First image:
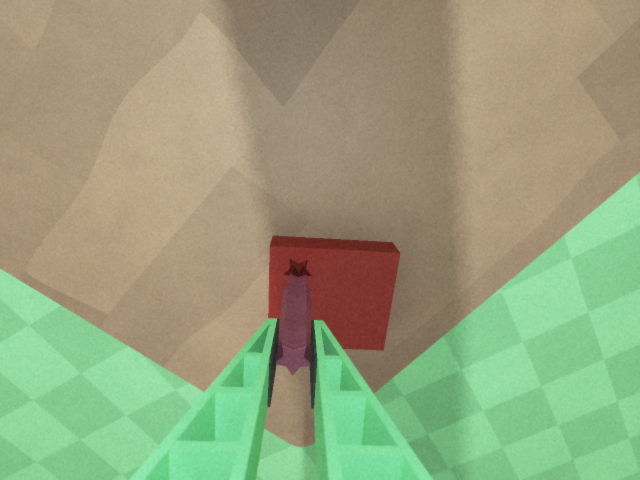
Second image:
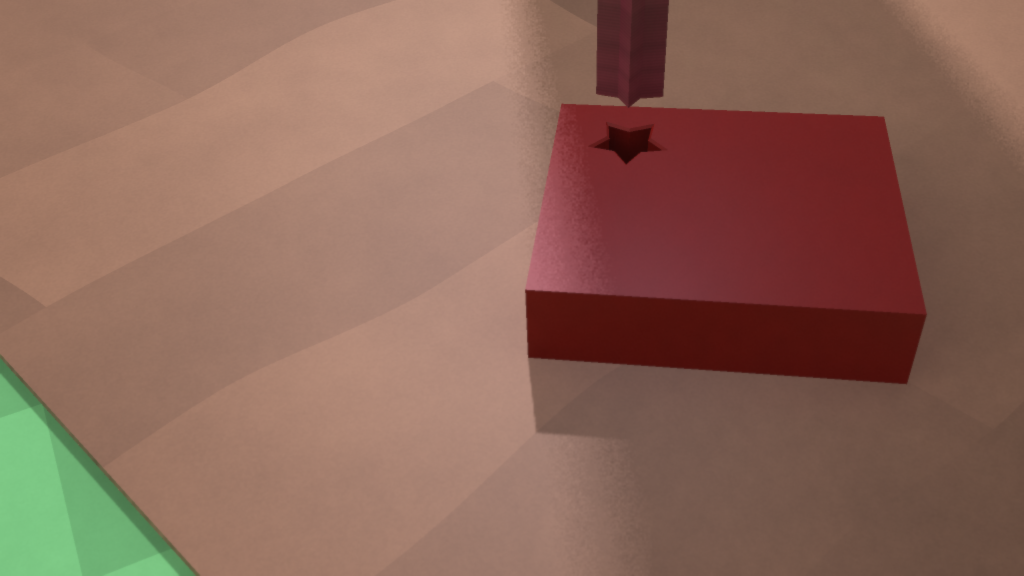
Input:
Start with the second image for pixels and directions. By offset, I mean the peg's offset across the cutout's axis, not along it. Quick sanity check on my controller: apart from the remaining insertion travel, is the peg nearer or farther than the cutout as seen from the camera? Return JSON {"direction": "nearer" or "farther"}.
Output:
{"direction": "nearer"}
